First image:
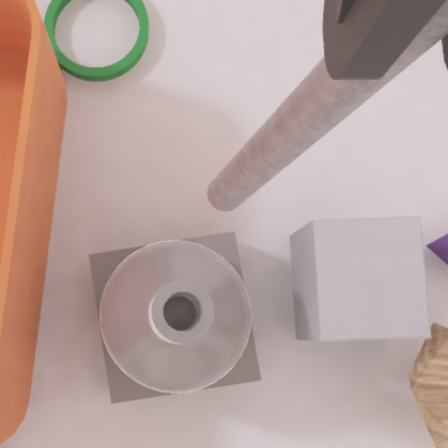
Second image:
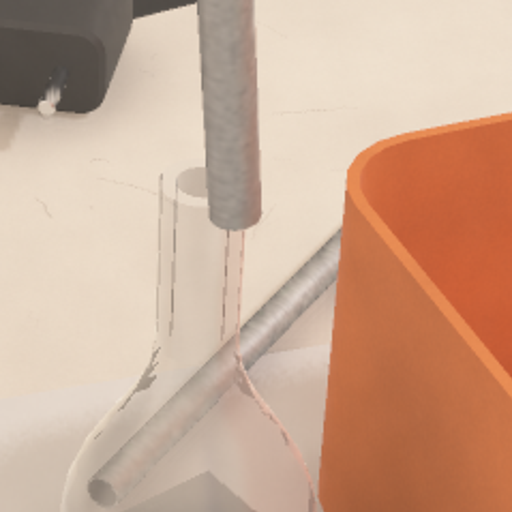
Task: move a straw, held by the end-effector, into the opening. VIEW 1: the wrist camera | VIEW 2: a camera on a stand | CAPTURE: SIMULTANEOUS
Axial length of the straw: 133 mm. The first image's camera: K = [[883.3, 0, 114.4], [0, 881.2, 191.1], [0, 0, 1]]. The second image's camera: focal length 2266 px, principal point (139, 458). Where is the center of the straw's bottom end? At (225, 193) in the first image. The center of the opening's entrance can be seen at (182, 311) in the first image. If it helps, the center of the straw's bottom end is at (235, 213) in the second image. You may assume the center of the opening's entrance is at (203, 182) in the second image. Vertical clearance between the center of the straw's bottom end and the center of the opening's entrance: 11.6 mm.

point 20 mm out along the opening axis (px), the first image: (186, 309)
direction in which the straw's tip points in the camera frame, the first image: [-0.07, 0.19, 0.98]
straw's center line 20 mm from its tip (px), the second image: (230, 102)
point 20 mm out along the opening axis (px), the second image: (208, 71)
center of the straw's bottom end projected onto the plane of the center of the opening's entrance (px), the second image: (231, 278)
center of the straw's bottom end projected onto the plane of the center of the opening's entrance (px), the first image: (220, 201)

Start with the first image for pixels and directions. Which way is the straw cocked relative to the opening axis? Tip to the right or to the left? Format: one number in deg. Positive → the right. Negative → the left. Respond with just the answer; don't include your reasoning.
-7

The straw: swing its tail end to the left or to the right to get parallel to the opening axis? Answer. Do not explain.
left

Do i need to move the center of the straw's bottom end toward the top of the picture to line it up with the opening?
no

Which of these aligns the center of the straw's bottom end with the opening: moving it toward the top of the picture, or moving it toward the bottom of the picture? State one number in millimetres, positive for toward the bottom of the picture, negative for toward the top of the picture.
24.7

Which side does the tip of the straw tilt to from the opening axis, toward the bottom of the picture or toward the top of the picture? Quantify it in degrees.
down, 2°

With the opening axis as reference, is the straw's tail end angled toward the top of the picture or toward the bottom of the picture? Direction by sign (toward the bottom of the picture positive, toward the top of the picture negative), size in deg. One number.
-2
